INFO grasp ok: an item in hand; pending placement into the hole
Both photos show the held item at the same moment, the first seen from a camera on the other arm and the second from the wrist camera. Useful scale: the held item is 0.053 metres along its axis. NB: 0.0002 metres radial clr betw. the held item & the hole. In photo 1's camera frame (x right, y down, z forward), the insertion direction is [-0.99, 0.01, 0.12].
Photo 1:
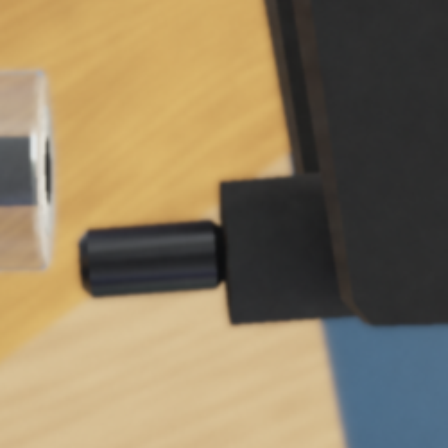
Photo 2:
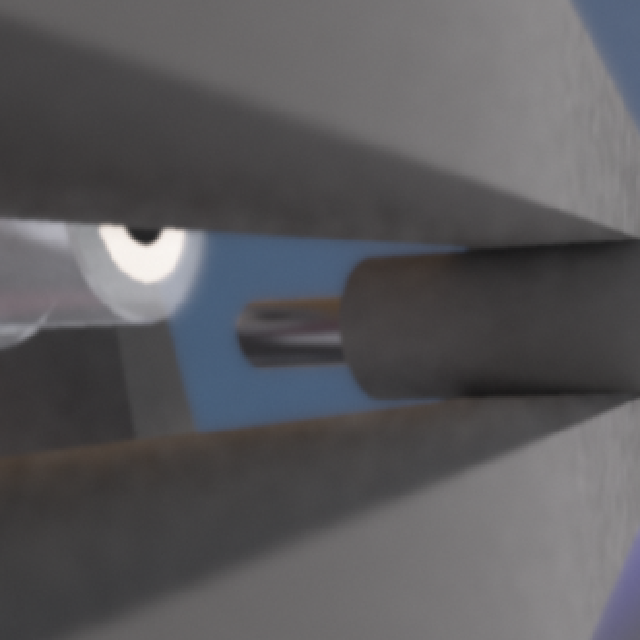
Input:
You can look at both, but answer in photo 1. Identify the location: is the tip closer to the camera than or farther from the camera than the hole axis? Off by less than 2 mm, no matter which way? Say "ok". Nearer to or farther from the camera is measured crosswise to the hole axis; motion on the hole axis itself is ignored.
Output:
Closer

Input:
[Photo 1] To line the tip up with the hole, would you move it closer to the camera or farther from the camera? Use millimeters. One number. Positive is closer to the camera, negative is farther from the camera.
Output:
-9.8

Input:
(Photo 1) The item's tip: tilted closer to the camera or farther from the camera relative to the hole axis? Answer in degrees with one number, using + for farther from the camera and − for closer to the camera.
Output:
-1
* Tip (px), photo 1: [79, 264]
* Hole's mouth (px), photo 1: [47, 170]
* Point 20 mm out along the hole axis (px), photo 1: [289, 166]
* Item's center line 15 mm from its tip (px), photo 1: [278, 249]
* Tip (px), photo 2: [249, 335]
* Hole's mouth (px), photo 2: [141, 205]
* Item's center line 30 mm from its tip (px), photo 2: [613, 317]
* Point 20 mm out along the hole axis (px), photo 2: [401, 192]
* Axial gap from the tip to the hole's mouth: 3.4 mm
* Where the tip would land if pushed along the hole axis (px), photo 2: [210, 336]
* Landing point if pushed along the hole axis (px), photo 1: [35, 265]
